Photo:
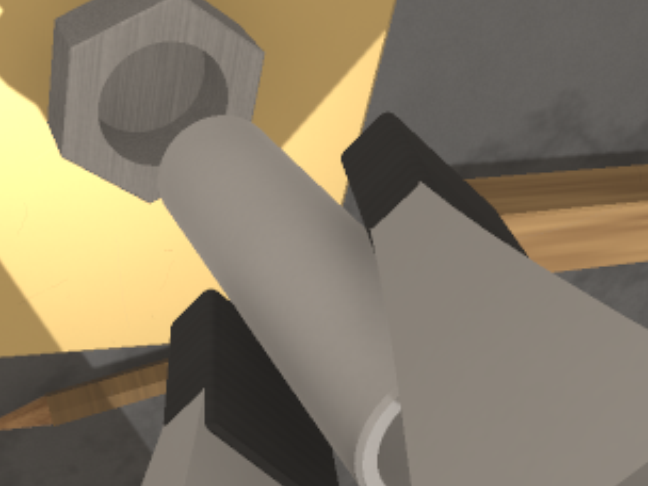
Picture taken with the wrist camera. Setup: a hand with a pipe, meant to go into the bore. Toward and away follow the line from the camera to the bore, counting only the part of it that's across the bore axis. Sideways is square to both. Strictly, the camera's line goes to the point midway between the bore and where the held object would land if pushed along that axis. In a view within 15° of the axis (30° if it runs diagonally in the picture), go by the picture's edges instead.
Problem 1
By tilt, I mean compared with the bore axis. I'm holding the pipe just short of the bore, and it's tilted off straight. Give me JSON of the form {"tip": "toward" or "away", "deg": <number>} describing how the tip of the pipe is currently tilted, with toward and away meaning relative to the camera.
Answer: {"tip": "away", "deg": 5}
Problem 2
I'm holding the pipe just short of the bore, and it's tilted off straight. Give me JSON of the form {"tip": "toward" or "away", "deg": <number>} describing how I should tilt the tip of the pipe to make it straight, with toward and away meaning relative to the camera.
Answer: {"tip": "toward", "deg": 5}
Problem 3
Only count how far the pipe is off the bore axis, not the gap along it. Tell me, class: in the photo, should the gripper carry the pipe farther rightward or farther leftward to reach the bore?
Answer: It should carry it farther leftward.
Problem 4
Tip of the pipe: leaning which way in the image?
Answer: Left
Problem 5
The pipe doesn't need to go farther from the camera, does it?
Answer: No, it doesn't.
